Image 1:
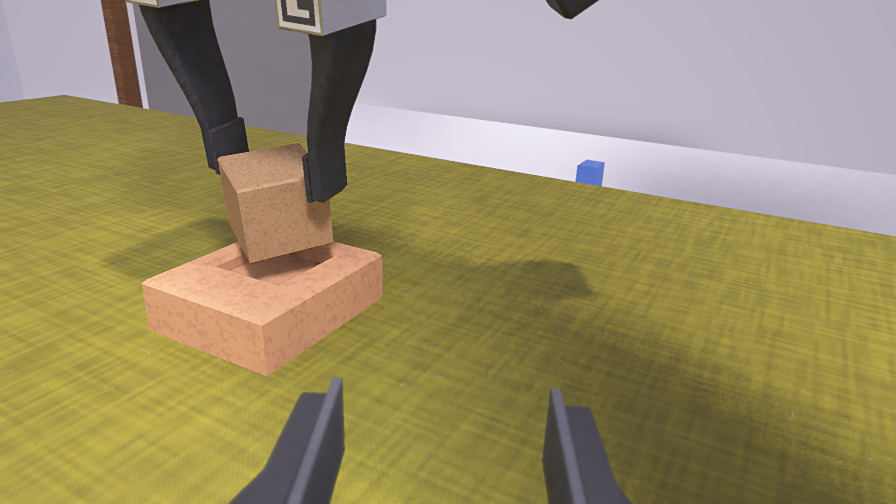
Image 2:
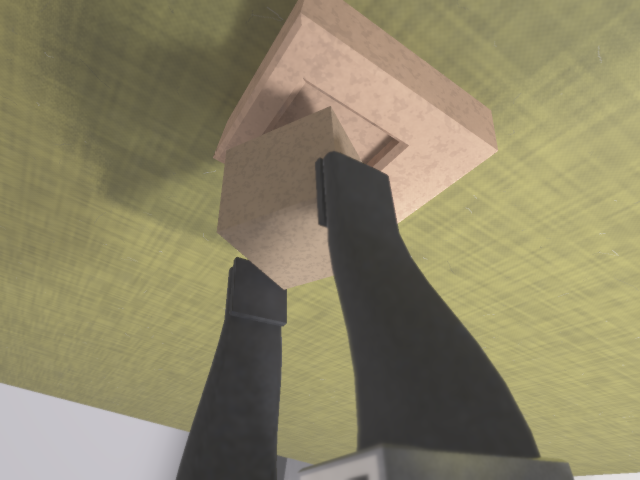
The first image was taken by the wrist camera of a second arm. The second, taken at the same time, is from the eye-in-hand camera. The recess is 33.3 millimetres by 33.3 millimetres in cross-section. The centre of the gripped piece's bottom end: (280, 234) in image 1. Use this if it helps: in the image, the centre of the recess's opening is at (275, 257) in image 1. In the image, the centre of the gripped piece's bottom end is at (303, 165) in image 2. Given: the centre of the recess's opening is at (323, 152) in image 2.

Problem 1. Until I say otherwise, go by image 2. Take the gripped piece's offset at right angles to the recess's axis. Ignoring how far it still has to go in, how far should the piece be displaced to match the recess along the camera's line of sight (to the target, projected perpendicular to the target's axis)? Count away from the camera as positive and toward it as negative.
+0.9 mm
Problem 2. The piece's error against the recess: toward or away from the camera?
Toward
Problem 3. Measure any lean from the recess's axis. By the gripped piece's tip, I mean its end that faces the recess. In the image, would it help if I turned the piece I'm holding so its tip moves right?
Yes
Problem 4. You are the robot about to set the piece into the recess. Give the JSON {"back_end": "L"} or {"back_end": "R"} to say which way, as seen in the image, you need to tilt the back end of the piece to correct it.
{"back_end": "L"}
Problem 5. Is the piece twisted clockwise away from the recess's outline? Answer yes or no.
Yes
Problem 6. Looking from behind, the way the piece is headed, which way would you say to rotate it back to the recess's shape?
Counterclockwise.
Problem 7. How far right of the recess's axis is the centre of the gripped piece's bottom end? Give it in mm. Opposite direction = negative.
-5.0
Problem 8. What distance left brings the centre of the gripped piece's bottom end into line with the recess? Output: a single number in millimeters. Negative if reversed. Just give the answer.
-5.0
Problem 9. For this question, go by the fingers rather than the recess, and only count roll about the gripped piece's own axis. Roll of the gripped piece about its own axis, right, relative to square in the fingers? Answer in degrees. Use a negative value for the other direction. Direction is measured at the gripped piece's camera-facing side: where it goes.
32
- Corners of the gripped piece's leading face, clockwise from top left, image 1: (232, 226), (305, 209), (330, 243), (251, 263)
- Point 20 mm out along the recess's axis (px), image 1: (271, 209)
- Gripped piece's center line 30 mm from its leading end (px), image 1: (270, 165)
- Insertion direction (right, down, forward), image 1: [-0.03, 0.92, 0.39]
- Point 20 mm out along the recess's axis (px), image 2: (314, 200)
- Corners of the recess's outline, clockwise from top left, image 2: (304, 86), (399, 146), (337, 203), (252, 158)
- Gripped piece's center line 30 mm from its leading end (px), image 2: (306, 247)
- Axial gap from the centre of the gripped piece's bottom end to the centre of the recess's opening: 7.9 mm
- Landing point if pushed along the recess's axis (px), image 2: (307, 147)
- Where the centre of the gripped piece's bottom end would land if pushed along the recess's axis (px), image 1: (282, 252)
